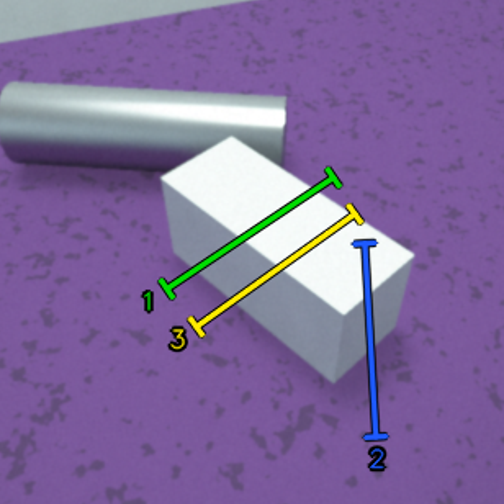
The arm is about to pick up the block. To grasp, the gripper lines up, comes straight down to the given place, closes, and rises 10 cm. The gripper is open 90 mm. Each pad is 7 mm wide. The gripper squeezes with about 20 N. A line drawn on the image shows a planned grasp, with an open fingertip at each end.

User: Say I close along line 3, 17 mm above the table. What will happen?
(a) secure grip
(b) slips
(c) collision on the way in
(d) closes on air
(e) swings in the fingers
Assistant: a
